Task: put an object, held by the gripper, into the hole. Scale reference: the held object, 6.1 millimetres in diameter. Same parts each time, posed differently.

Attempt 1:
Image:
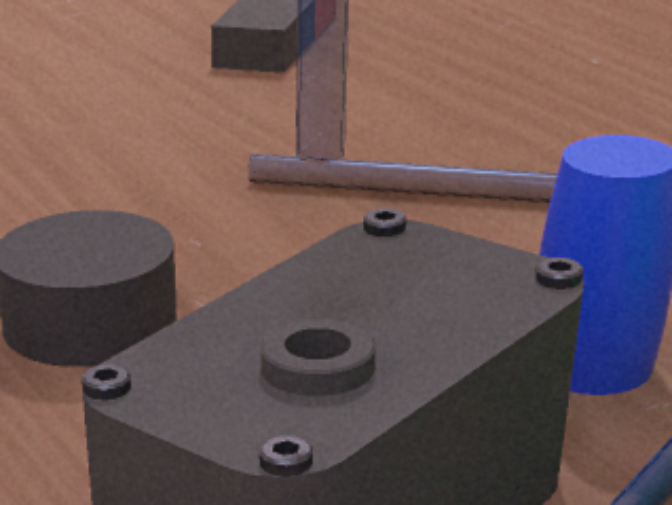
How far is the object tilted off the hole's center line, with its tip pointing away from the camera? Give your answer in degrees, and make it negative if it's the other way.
0
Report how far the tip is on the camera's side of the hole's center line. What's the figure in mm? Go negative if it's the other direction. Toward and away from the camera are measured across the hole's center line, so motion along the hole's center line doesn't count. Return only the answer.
0.8
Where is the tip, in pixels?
(320, 154)
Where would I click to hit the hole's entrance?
(317, 343)
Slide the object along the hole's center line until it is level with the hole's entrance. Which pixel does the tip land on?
(316, 346)
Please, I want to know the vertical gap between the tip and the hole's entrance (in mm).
27.2 mm

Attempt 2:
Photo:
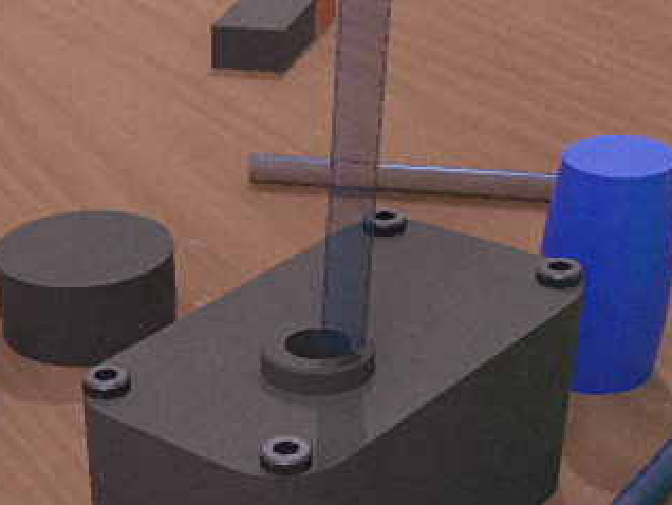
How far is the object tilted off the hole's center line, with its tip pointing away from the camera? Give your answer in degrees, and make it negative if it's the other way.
2
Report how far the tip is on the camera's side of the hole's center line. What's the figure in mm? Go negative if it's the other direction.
3.1
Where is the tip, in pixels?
(342, 341)
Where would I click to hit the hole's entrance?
(317, 343)
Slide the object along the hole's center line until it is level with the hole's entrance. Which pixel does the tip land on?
(342, 354)
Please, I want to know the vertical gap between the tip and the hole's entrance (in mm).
2.0 mm

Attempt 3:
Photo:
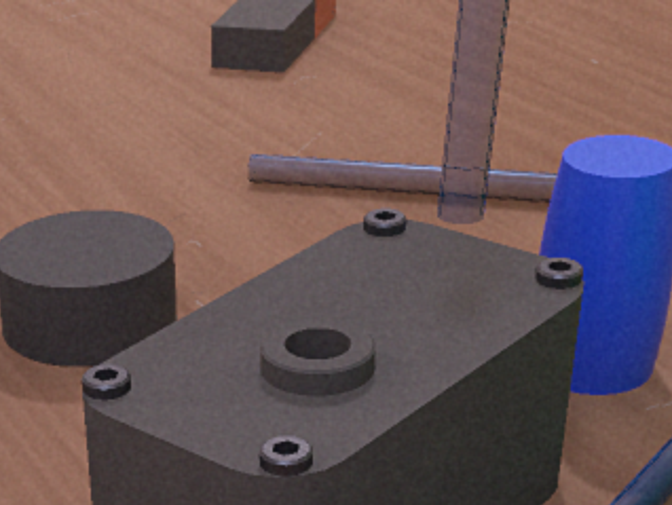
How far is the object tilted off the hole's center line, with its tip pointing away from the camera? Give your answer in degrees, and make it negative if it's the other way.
-3
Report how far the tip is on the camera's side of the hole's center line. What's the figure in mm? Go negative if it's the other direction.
-7.6
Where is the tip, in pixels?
(460, 215)
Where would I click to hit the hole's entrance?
(317, 343)
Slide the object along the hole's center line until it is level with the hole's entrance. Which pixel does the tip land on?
(452, 319)
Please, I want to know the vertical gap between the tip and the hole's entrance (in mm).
15.3 mm

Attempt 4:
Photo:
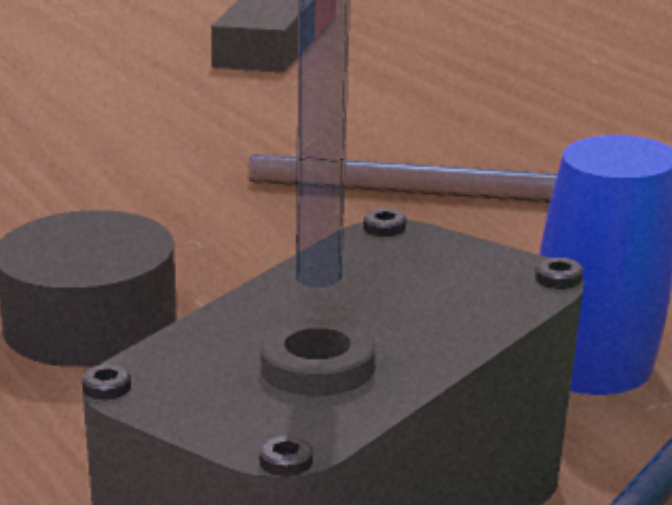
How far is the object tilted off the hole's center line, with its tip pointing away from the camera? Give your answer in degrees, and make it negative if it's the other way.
0
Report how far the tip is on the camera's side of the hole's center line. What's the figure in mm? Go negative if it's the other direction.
0.0
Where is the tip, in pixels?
(319, 277)
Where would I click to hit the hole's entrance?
(317, 343)
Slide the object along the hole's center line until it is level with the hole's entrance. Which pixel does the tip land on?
(317, 343)
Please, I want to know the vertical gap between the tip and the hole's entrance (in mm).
9.9 mm

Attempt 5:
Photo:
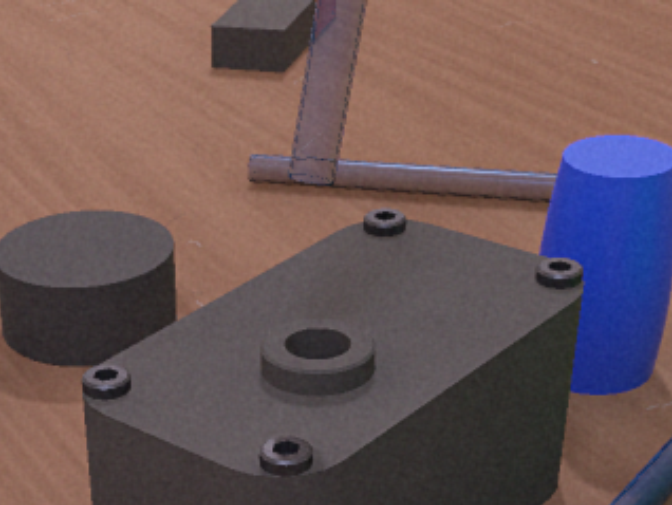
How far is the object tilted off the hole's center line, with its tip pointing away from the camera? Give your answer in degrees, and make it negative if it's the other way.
-13
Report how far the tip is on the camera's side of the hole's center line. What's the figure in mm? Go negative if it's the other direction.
-1.3
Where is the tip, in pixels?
(311, 179)
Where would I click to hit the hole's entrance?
(317, 343)
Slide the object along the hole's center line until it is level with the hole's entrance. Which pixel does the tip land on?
(308, 339)
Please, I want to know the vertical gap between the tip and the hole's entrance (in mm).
23.0 mm

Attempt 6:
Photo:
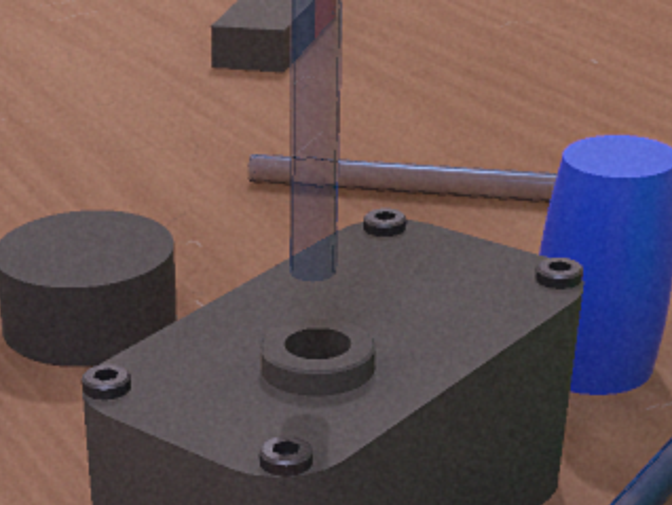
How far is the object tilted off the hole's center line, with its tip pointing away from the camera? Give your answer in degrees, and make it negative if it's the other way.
0
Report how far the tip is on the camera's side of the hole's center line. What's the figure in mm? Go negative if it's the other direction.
1.3
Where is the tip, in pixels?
(313, 271)
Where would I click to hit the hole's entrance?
(317, 343)
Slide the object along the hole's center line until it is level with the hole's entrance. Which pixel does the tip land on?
(311, 348)
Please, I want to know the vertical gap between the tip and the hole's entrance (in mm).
11.4 mm

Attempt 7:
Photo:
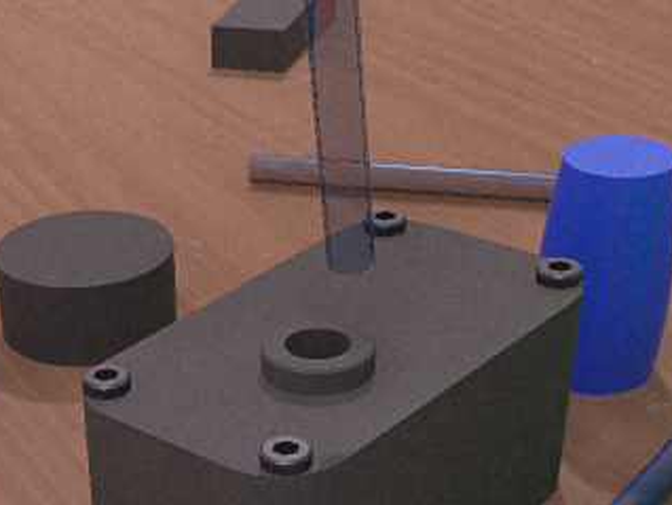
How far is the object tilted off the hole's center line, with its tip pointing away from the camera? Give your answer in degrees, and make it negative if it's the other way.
7
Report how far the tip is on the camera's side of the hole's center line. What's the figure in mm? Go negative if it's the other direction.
6.9
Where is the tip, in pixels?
(351, 261)
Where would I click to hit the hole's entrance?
(317, 343)
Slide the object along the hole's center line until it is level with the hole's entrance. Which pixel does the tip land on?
(347, 368)
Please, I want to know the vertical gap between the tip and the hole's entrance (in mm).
15.3 mm

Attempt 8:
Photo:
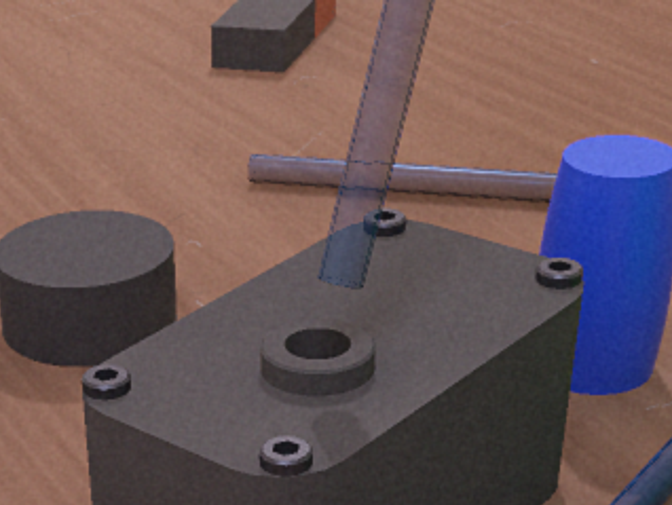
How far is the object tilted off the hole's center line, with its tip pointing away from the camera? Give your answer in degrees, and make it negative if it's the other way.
-17
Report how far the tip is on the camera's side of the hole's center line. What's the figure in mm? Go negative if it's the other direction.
2.2
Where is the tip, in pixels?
(340, 282)
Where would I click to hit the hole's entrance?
(317, 343)
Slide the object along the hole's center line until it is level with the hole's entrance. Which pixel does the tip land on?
(338, 351)
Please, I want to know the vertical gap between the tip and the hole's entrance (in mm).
10.2 mm
